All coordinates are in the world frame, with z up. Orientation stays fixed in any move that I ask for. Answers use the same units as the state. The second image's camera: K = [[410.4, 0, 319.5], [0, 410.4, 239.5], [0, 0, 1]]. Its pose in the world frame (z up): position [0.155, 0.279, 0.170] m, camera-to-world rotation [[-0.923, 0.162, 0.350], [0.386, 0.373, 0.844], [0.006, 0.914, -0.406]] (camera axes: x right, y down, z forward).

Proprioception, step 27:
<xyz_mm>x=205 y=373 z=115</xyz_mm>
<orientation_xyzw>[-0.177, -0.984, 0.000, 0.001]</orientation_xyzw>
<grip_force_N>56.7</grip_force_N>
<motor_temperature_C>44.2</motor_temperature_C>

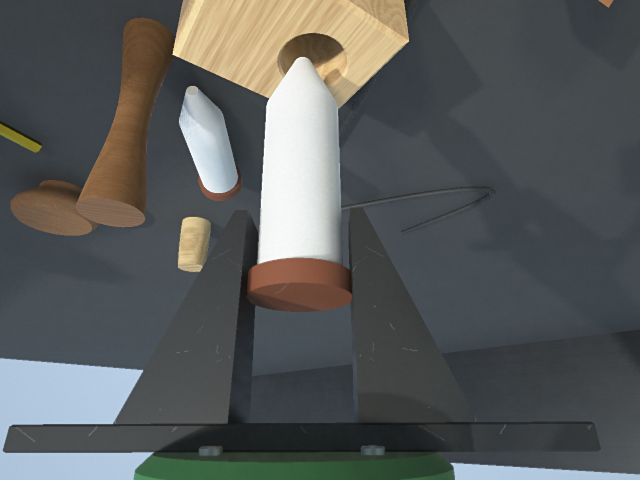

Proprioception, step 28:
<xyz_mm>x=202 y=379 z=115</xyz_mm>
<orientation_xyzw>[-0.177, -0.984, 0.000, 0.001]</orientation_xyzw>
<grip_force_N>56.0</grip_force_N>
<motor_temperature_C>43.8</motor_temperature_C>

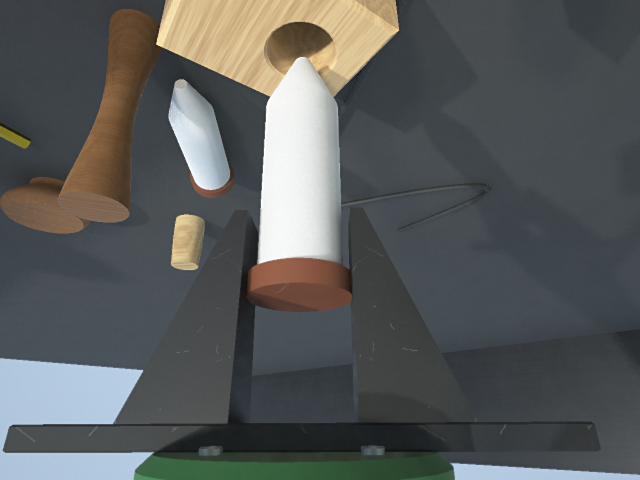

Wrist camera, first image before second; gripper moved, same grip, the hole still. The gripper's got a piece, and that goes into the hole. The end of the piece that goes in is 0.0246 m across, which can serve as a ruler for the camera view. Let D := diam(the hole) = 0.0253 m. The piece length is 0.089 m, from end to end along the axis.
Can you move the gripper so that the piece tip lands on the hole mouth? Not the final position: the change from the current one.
x=0 y=-2 z=-3
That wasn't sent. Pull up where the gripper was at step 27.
x=205 y=373 z=115
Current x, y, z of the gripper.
x=202 y=379 z=115
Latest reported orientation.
[-0.177, -0.984, 0.000, 0.001]
